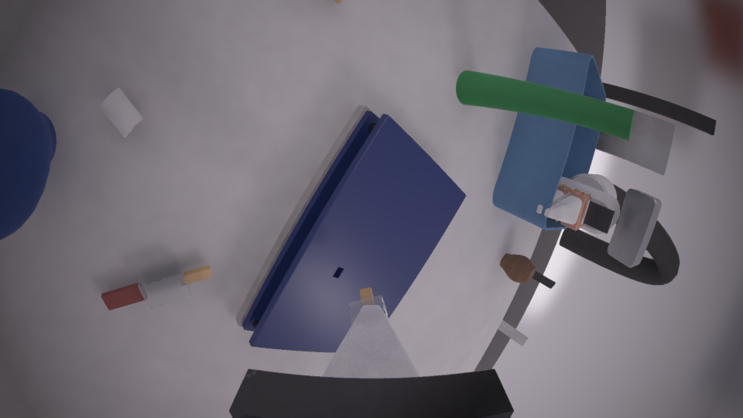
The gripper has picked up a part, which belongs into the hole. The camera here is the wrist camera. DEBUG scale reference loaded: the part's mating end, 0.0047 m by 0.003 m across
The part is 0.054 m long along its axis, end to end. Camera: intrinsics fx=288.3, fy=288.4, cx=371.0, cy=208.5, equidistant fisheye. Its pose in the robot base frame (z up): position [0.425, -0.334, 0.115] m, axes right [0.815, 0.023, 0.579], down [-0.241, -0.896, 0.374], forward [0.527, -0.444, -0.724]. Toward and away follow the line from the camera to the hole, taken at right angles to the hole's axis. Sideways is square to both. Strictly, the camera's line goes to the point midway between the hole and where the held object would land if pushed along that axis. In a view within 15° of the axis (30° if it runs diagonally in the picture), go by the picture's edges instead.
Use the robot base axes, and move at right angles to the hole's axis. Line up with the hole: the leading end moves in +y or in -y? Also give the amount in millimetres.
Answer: 2.5 mm -y
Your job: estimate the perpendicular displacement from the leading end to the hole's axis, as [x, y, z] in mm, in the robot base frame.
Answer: [-2.1, -2.5, 0.0]
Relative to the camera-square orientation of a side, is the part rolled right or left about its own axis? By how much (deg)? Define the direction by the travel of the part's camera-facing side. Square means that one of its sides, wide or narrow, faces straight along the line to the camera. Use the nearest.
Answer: Unclear from this view: probably between 32° left and 2° right. I'd look again from closer, or from another side.
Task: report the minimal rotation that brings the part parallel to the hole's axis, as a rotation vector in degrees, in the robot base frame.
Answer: [7, 30, 0]
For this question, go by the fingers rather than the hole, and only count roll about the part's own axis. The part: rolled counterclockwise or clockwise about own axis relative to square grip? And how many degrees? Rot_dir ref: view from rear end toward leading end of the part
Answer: Hard to tell from this view: probably between 13° clockwise and 21° counterclockwise. I'd look again from closer, or from another side.
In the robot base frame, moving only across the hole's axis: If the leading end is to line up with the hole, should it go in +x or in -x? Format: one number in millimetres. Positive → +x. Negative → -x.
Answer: -2.1
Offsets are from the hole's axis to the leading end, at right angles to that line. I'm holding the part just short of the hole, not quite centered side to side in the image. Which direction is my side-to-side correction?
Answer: Leftward.
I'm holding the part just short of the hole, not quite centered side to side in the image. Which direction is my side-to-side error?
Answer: Rightward.
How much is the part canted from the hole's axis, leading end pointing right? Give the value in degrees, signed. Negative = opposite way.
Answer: 22
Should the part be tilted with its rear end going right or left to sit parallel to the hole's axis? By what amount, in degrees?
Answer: 22° right
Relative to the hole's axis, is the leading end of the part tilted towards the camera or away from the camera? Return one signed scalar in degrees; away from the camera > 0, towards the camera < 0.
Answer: 22
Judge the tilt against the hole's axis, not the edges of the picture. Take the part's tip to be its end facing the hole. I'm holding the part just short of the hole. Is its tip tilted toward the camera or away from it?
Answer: Away from the camera.
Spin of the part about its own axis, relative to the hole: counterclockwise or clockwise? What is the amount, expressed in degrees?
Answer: Unclear from this view: somewhere between 60° clockwise and 26° clockwise. I'd look again from closer, or from another side.
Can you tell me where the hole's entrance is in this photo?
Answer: (338, 272)
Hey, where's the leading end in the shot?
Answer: (366, 290)
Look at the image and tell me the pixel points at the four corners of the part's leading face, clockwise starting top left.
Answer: (359, 289), (370, 286), (372, 292), (361, 294)
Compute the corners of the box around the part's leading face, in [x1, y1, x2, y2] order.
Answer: [359, 286, 372, 294]
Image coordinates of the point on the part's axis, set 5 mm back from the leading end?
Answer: (367, 298)
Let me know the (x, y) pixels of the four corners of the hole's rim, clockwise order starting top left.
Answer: (338, 267), (343, 269), (338, 278), (332, 276)
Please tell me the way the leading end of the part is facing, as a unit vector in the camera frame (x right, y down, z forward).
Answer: [-0.09, -0.34, 0.93]
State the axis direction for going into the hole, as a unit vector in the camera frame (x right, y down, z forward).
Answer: [-0.58, -0.37, 0.72]
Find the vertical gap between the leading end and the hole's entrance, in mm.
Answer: 19.6
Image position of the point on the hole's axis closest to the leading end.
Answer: (361, 297)
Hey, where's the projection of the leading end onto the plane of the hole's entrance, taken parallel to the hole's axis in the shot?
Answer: (342, 267)
